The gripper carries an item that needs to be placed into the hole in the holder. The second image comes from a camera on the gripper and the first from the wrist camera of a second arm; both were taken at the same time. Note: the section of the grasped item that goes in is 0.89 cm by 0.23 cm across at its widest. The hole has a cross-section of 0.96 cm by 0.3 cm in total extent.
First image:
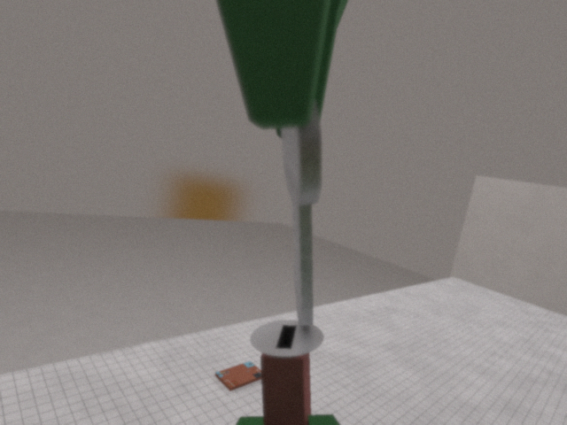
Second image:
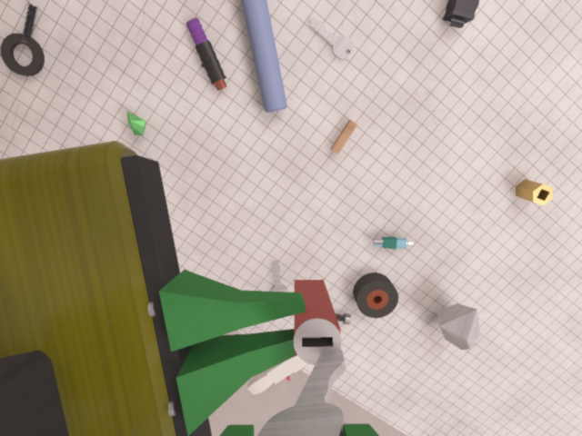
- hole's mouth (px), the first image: [286, 336]
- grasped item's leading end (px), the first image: [303, 320]
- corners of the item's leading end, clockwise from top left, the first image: [297, 317], [307, 315], [310, 324], [299, 326]
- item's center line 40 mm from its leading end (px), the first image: [298, 139]
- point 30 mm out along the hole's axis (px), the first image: [281, 188]
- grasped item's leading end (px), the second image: [337, 351]
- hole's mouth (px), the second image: [317, 341]
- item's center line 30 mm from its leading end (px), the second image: [311, 412]
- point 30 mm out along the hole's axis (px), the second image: [326, 397]
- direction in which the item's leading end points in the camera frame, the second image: [0.32, -0.09, 0.94]
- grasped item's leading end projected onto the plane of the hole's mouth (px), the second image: [336, 351]
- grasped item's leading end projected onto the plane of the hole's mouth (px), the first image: [303, 323]
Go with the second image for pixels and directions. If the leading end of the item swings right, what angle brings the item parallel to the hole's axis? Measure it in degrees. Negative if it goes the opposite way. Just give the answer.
-18
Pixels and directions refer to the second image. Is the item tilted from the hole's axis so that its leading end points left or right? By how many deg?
right, 18°
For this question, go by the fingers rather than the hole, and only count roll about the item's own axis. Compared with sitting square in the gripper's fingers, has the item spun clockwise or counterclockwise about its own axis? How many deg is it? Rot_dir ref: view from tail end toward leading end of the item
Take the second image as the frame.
counterclockwise, 16°
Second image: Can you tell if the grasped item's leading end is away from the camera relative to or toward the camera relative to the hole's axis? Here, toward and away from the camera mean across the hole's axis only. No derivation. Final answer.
away
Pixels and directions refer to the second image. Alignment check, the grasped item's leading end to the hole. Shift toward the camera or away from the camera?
toward
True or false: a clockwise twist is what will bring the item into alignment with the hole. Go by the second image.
True
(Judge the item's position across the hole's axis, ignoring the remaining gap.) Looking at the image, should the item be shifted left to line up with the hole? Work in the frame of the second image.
Yes
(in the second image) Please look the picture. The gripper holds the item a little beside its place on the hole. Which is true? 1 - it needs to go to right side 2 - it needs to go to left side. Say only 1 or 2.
2
